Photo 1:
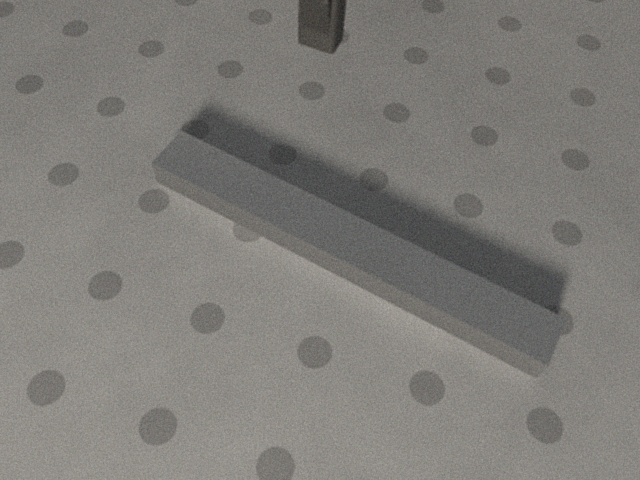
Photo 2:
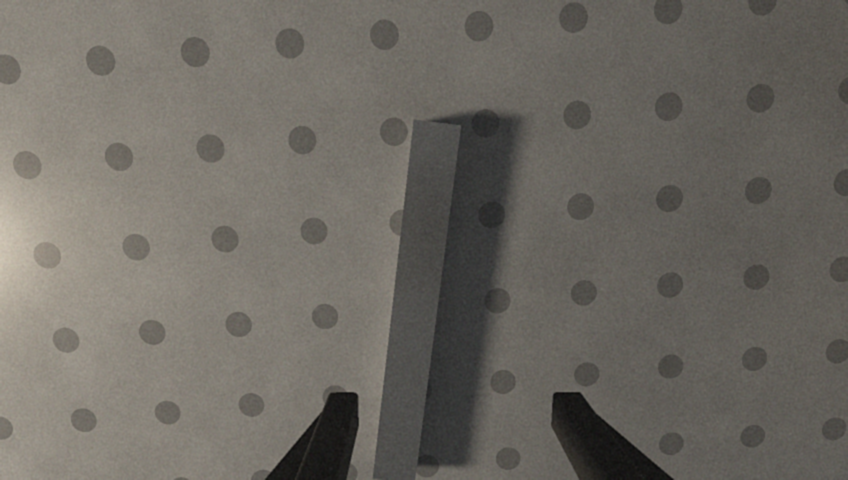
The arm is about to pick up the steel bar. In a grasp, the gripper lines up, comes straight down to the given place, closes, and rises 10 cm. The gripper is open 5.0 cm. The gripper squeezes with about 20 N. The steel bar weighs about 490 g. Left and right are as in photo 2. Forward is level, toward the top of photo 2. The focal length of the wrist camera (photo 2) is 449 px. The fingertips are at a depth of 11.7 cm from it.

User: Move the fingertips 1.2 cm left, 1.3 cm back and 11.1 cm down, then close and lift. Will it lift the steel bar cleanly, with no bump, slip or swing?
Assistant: No.

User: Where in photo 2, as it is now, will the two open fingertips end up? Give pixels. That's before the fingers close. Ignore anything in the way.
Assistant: (364, 318) and (462, 318)

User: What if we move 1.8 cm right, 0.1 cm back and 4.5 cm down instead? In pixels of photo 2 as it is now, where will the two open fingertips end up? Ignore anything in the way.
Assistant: (424, 346) and (563, 346)

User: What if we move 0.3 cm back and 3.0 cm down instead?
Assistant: (371, 369) and (523, 369)
